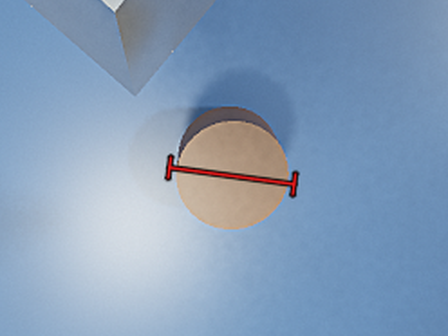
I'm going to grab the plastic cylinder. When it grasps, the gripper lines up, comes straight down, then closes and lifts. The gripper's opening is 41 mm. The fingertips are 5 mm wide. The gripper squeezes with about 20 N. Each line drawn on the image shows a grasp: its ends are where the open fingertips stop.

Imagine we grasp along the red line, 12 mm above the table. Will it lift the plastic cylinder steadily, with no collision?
Yes.
